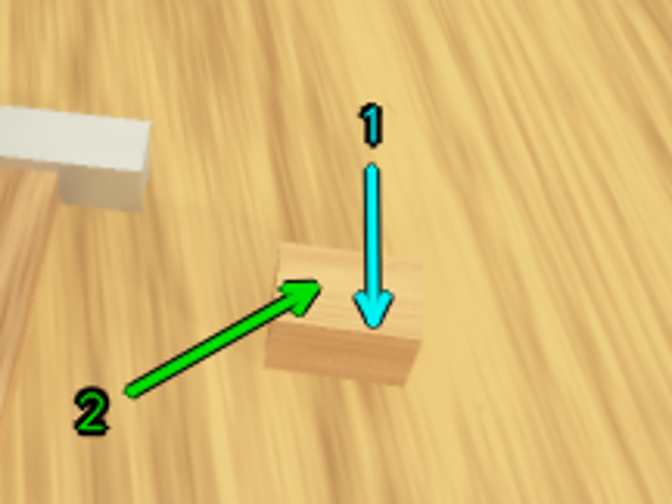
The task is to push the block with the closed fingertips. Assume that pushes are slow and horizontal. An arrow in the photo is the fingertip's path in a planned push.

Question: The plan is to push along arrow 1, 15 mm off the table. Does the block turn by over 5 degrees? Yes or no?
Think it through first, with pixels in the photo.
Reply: The push goes from (371, 169) to (373, 321).
In the photo, it goes mostly down.
The center of mass is at (342, 314). Projected to the push's height, it's at (344, 309).
The push's line passes right of the center of mass.
Pushing down, right of the center of mass, turns it clockwise.
Answer: Yes
